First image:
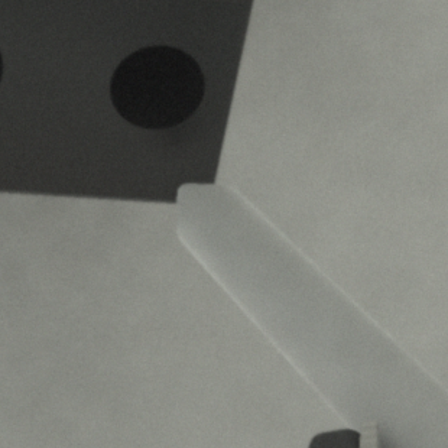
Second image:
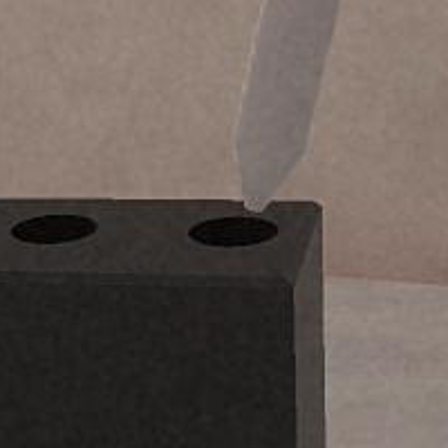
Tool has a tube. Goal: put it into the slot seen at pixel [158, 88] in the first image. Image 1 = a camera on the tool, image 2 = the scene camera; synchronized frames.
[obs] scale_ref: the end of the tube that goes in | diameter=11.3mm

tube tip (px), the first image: (186, 191)
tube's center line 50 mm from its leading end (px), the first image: (340, 350)
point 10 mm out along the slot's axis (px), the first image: (166, 116)
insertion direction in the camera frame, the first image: [-0.35, -0.45, 0.82]
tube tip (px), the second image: (253, 209)
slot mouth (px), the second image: (233, 231)
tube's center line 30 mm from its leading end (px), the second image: (297, 19)
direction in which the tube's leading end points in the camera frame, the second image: [-0.16, 0.93, 0.35]
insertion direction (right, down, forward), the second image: [0.09, 0.92, 0.37]
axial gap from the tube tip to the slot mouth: 8.6 mm
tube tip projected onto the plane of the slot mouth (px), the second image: (255, 261)
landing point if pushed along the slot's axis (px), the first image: (178, 165)
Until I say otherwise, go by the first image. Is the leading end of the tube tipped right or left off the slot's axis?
left
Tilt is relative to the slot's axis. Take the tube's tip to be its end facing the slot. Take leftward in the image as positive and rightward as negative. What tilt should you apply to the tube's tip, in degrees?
-14°
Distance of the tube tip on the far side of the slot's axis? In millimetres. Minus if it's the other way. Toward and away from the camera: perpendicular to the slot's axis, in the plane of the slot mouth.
14.3
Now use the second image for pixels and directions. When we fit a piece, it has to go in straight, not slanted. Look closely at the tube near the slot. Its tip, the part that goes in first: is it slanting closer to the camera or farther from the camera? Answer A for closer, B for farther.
A
